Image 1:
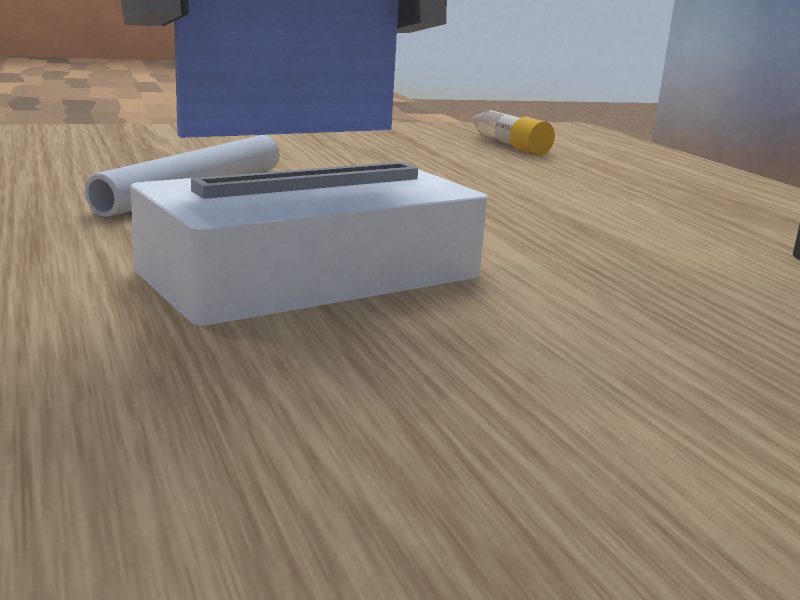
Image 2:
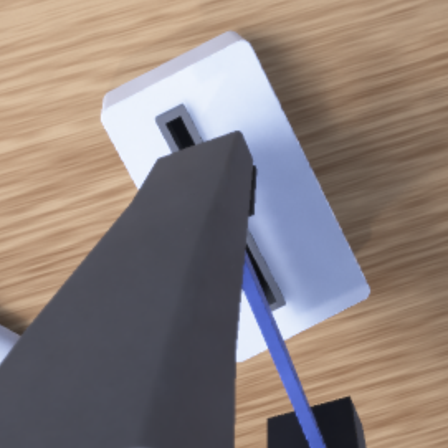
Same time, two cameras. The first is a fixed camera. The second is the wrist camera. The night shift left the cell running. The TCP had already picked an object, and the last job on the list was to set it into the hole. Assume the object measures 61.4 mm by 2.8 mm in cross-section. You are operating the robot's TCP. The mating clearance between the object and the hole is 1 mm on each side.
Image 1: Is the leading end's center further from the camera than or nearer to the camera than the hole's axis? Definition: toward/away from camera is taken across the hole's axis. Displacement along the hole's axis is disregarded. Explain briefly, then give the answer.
Image 1: leading end at (290, 132), hole at (311, 172)
Image 2: leading end at (240, 251), hole at (222, 215)
Let g be the gap along the axis, d the offset away from image 1's camera, and s the offset to the right in image 1
s ≈ -6.0 mm
In image 1 it looks 10.5 mm out along the axis: 0.98 g + 0.22 d = 10.5
In image 2 it looks 1.3 mm across the axis (right is positive): -0.94 d + 0.35 s = 1.3
Solving: g = 11.5 mm, d = -3.6 mm
=> nearer
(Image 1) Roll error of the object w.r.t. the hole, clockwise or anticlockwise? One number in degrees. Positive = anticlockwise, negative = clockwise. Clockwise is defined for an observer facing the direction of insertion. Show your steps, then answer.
Across its leading end, its midline runs from (179, 137) to (389, 129)
Matched to the hole, that would run from (182, 138) to (385, 127)
So it's rolled about 4° clockwise
=> -4
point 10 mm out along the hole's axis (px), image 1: (312, 137)
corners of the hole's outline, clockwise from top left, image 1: (201, 179), (400, 163), (408, 167), (208, 183)
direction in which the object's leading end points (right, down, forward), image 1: [-0.06, 0.94, 0.35]
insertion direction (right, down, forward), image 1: [-0.06, 0.94, 0.35]
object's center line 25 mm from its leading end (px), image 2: (256, 293)
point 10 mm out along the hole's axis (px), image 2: (227, 228)
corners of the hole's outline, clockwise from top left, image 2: (165, 123), (180, 115), (277, 301), (262, 309)
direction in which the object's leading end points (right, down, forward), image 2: [-0.08, -0.17, 0.98]
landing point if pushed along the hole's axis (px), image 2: (234, 234)
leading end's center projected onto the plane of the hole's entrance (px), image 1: (289, 174)
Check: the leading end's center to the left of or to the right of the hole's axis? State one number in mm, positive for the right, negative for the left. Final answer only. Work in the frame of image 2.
1.3
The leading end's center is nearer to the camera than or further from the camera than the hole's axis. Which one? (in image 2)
further
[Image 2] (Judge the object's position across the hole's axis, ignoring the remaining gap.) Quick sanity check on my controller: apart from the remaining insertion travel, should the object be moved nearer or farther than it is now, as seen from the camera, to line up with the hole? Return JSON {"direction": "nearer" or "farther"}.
{"direction": "nearer"}
